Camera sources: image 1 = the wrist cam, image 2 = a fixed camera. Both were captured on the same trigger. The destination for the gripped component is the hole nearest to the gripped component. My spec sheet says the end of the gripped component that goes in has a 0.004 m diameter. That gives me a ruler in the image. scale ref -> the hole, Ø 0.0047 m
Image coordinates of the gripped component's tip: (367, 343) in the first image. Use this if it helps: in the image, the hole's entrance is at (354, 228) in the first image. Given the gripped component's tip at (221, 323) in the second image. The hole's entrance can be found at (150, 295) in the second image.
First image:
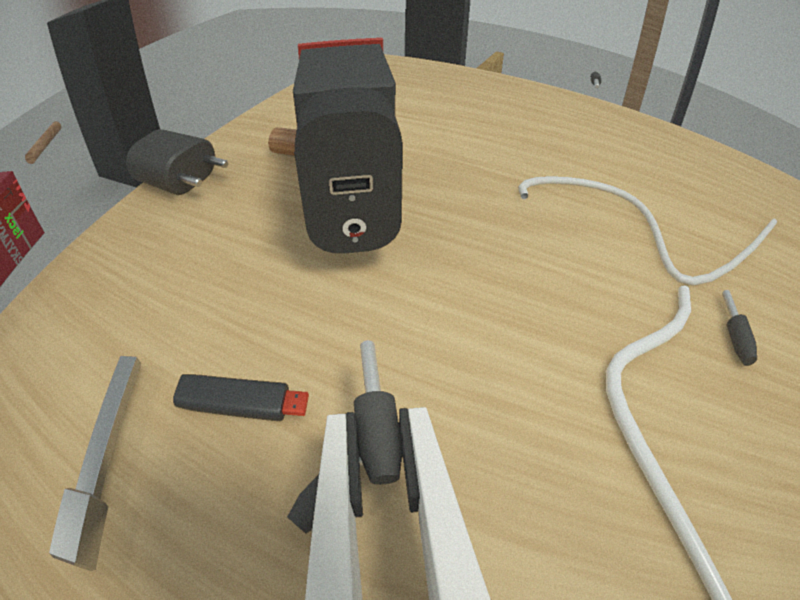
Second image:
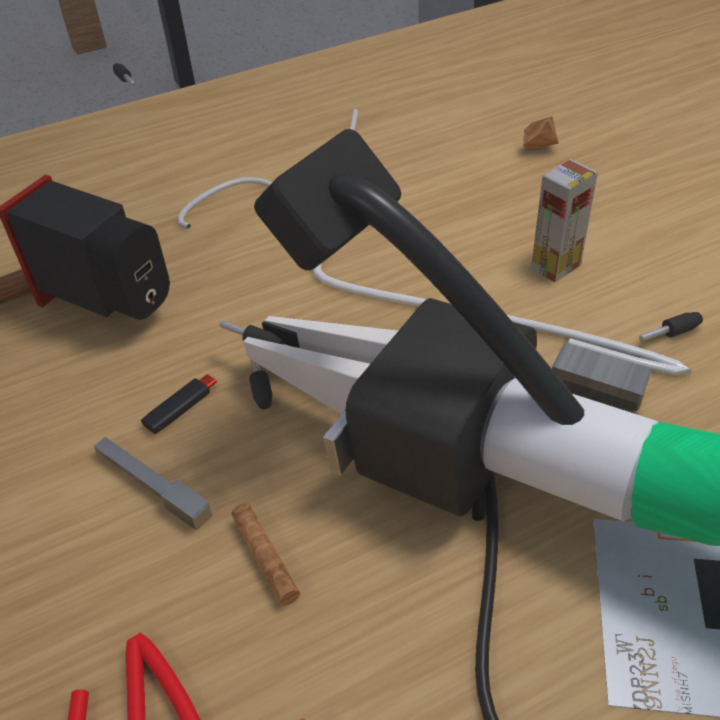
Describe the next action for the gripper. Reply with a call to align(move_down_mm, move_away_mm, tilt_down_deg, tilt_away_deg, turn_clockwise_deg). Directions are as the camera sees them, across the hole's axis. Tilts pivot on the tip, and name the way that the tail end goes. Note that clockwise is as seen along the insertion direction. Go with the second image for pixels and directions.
align(-0.4, -0.4, 0, 0, 0)
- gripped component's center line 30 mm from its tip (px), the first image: (380, 445)
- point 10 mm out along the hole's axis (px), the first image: (356, 246)
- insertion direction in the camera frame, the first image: [-0.16, -0.74, 0.65]
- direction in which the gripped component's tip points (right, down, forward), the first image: [-0.15, -0.74, 0.65]
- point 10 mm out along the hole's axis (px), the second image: (164, 300)
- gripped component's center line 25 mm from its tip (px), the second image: (258, 338)
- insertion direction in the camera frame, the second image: [-0.87, -0.33, 0.38]
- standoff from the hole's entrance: 49.1 mm
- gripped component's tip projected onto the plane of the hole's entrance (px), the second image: (151, 296)
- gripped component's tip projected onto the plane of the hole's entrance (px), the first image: (354, 229)
